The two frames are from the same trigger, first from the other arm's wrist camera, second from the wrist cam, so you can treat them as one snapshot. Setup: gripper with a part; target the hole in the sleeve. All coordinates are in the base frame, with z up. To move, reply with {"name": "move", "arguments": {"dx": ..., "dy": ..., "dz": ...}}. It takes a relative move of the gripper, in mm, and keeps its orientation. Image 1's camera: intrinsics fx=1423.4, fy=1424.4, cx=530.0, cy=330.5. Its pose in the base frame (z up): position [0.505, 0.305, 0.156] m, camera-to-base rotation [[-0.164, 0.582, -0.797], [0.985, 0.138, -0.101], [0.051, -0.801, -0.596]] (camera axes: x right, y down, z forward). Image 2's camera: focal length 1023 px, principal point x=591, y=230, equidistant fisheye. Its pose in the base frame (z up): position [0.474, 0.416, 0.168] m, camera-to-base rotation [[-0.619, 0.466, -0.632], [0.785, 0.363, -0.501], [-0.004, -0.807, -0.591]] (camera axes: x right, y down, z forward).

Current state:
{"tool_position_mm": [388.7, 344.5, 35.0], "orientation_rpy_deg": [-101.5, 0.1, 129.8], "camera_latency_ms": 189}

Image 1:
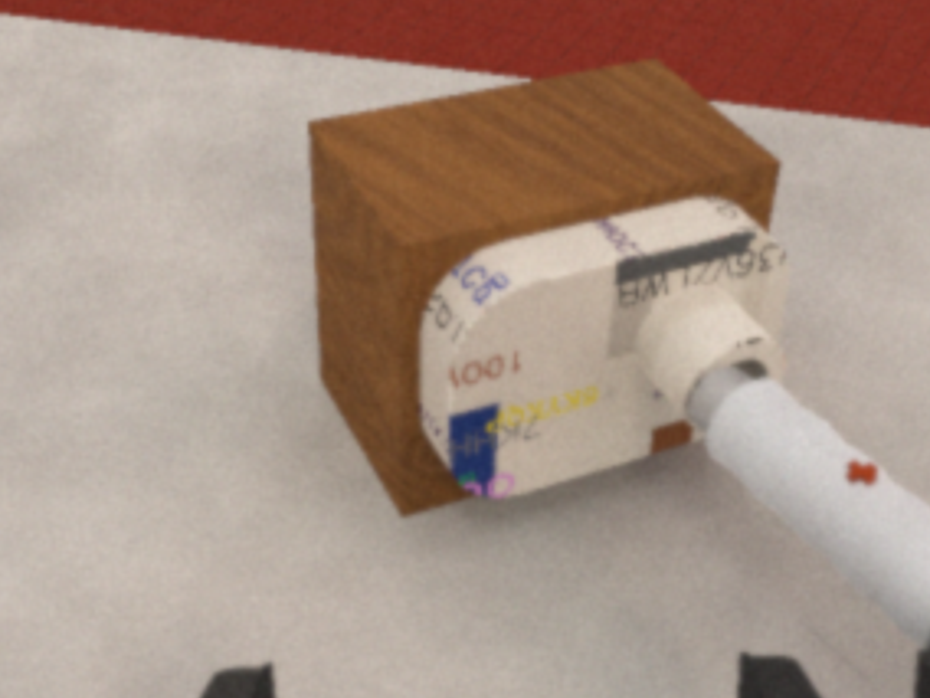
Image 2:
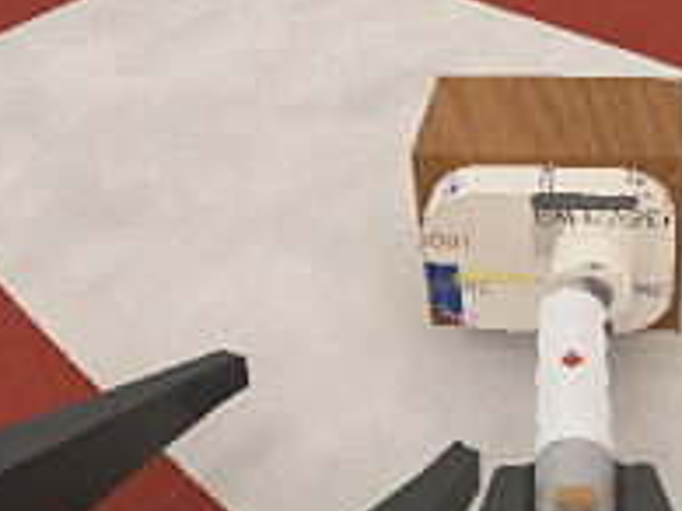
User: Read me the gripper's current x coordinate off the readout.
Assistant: 388.7
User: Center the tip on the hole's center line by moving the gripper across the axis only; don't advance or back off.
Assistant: {"name": "move", "arguments": {"dx": -2.2, "dy": 3.1, "dz": -0.3}}
